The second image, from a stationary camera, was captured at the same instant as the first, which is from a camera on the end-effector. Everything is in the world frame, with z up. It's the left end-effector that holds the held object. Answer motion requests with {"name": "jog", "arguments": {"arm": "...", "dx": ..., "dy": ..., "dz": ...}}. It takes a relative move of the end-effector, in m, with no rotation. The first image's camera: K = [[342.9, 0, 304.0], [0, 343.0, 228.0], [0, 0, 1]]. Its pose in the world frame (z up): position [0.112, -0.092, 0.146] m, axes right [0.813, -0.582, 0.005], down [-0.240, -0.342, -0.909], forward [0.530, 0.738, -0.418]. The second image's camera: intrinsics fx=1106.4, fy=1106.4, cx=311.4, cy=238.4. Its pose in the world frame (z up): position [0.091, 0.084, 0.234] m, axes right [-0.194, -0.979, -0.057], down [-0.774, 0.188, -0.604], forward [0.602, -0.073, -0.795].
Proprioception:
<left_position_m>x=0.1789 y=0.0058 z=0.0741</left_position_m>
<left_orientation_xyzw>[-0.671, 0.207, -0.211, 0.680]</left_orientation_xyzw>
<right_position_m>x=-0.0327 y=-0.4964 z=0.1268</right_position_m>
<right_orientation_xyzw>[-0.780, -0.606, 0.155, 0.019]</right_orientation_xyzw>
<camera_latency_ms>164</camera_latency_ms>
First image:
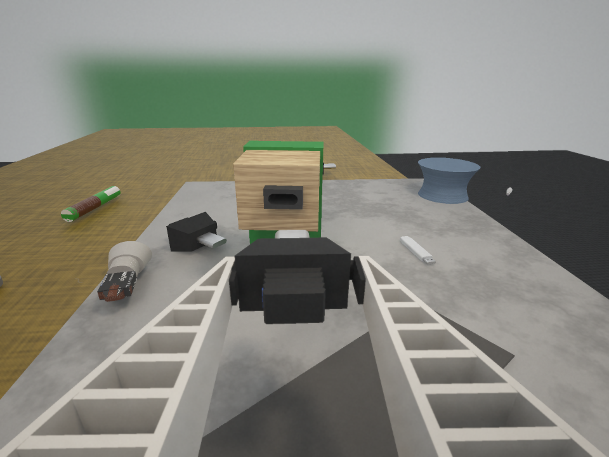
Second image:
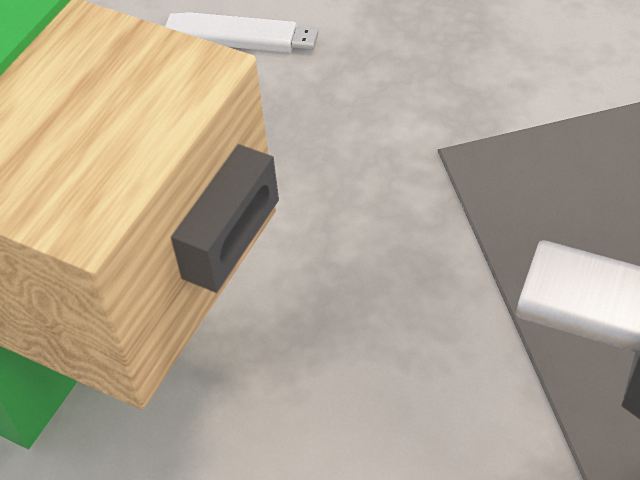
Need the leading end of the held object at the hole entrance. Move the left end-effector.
{"name": "jog", "arguments": {"arm": "left", "dx": 0.0241, "dy": 0.0465, "dz": -0.0008}}

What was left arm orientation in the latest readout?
[-0.671, 0.207, -0.211, 0.680]
